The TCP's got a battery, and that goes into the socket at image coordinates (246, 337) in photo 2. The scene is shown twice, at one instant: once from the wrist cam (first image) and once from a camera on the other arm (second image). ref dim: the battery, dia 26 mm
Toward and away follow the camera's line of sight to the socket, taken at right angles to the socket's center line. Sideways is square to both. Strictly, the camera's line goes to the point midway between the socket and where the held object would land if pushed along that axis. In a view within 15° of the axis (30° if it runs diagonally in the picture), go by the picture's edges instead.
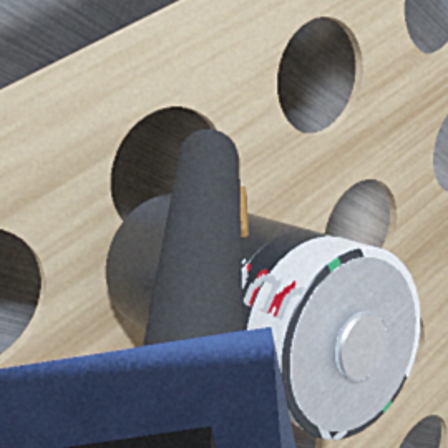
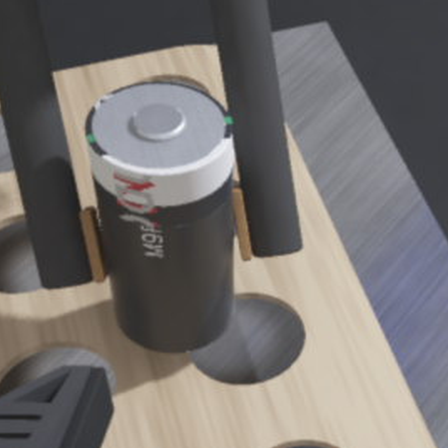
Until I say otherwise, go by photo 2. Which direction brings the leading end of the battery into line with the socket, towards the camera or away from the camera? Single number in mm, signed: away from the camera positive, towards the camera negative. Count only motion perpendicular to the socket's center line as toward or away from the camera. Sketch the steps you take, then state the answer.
Photo 2: tip at (175, 308), socket at (246, 337)
Photo 1: tip at (167, 261), socket at (171, 173)
Let g be the gap along the axis, d the offset away from photo 2's camera, and s the offset to the right in photo 2
s ≈ -13.8 mm
In photo 2 it looks 8.8 mm out along the axis: 0.63 g + 0.77 d + 0.04 s = 8.8
In photo 1 it looks 5.6 mm out along the axis: 0.58 g - 0.58 d - 0.58 s = 5.6
Solving: g = 4.4 mm, d = 8.5 mm
Final answer: -8.5
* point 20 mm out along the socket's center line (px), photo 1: (234, 199)
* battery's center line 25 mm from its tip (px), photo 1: (245, 295)
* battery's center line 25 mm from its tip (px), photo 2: (168, 225)
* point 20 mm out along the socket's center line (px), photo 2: (235, 276)
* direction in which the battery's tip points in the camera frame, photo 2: [-0.12, 0.59, 0.80]
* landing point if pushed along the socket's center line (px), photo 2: (178, 321)
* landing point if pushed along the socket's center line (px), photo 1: (155, 254)

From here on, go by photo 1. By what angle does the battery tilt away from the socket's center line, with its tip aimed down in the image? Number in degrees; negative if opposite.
4

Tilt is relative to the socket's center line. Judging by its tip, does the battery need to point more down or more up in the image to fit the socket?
up

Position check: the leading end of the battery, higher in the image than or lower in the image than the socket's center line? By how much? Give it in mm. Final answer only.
15.3 mm lower
